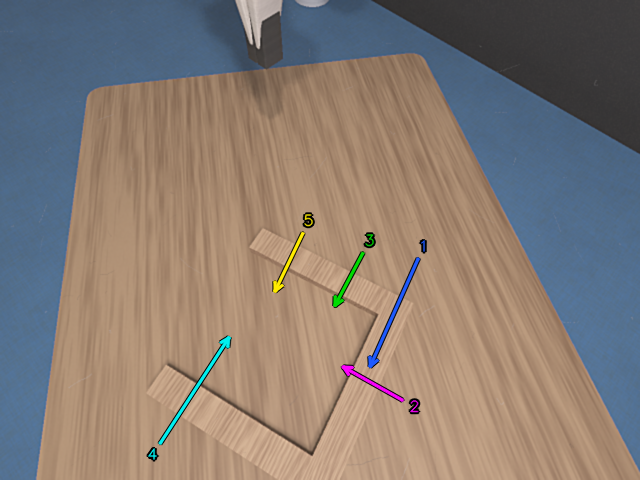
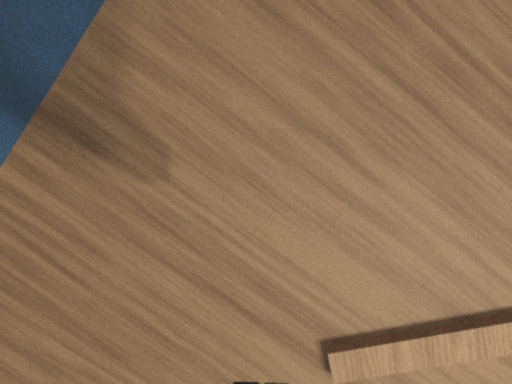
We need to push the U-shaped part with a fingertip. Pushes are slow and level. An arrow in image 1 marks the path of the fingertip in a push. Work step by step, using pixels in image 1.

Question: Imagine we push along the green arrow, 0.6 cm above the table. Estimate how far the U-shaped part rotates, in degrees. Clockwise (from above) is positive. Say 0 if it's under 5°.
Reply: Center of mass: [308, 357]
Path: [362, 253] to [335, 305]
Looking along the push, its line passes 0.1 cm right of the center of mass.
That leaves almost no lever to turn it.
Answer: 0
